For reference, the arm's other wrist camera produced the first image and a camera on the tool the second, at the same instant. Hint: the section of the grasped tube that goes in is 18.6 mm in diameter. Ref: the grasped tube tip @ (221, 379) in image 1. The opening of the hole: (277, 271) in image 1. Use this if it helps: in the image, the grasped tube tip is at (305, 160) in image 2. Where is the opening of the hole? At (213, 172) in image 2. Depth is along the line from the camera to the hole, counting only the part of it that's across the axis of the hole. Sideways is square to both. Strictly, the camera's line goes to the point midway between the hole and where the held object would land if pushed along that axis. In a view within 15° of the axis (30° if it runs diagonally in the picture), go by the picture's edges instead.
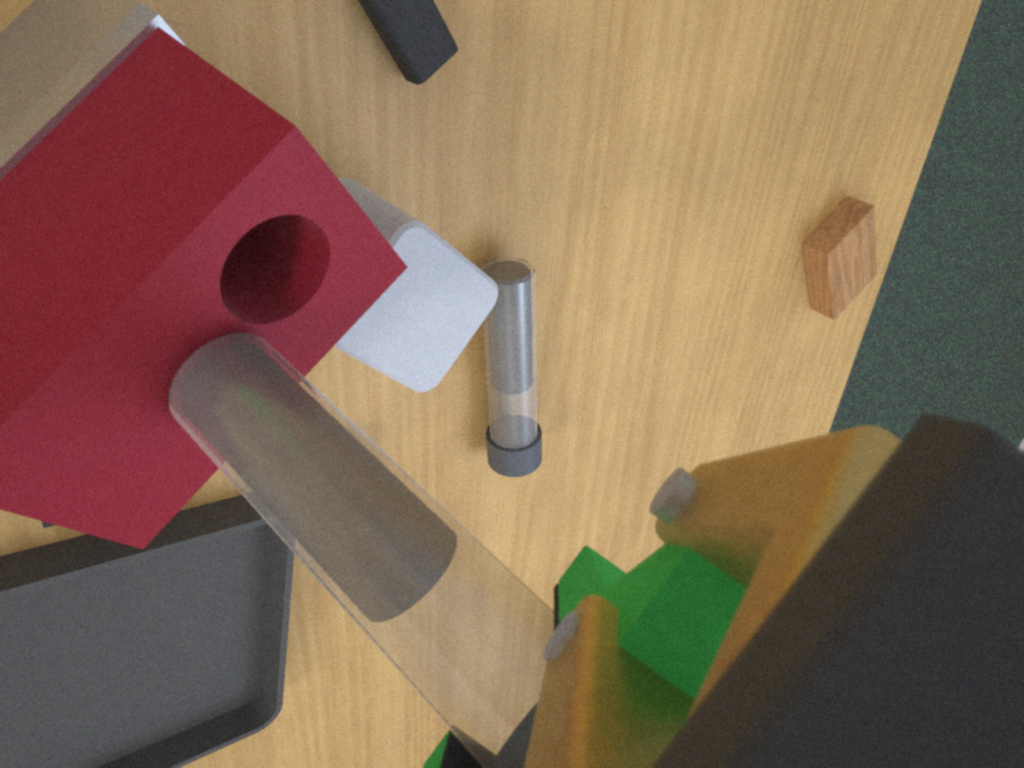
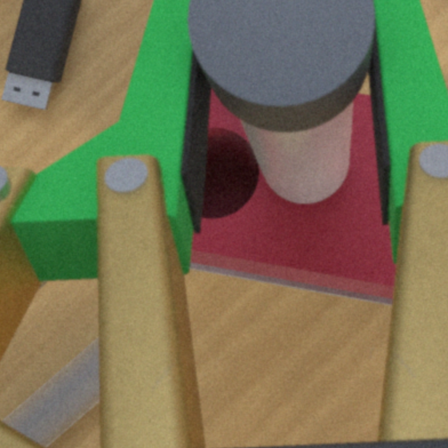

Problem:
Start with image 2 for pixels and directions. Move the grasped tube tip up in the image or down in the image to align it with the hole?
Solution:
Down

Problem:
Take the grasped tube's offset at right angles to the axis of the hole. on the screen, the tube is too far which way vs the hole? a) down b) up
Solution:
b

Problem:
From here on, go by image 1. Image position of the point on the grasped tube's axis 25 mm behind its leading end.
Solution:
(311, 471)

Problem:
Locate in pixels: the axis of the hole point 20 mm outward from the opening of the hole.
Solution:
(352, 338)

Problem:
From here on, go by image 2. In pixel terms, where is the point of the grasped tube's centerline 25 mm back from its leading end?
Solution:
(300, 133)

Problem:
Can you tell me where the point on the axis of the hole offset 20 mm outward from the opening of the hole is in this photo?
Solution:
(201, 153)

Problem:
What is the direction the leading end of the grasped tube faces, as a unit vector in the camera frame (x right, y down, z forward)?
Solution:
[0.01, 0.30, 0.95]

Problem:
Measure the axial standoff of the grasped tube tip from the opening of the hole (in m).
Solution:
0.002 m

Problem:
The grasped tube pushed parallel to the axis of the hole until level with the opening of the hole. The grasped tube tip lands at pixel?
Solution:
(305, 162)

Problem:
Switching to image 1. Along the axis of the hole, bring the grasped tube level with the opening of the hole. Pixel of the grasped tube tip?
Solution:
(215, 372)
